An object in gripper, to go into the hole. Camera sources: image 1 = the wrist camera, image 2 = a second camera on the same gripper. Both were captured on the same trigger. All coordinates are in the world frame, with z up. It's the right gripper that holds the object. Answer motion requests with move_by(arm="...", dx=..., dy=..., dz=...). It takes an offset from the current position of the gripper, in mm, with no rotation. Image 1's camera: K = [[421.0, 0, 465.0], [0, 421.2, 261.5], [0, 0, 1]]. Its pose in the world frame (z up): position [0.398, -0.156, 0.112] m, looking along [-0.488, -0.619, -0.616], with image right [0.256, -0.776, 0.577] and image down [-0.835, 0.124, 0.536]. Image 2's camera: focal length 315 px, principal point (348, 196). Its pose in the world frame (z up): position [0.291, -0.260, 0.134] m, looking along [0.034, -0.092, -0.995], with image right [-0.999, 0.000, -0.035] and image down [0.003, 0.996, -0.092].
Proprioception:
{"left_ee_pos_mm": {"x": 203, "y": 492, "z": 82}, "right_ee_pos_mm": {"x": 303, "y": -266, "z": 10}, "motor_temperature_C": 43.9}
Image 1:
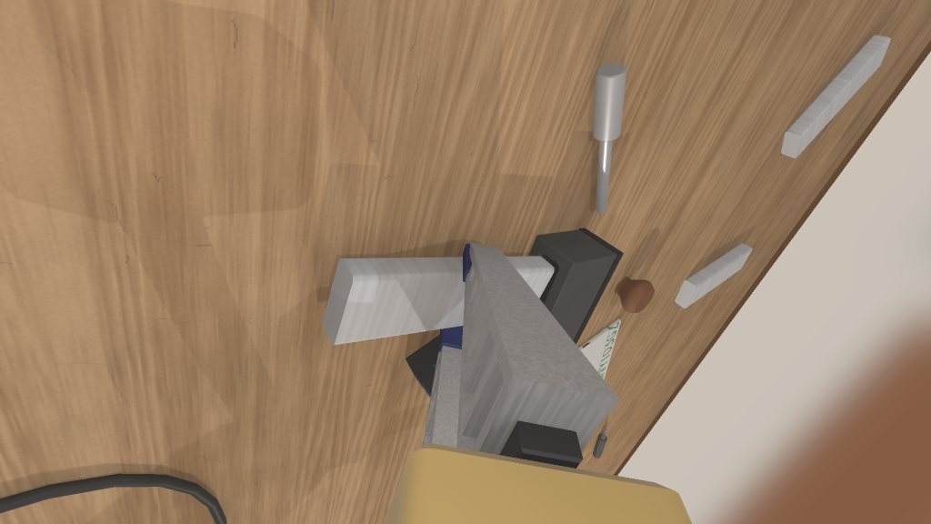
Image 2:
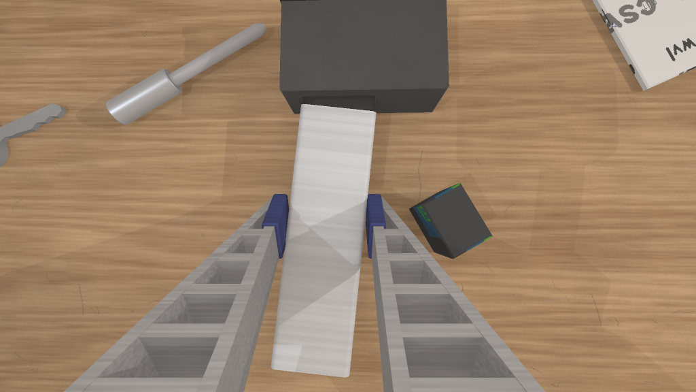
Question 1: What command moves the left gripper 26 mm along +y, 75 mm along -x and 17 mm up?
move_by(arm="left", dx=-75, dy=26, dz=17)
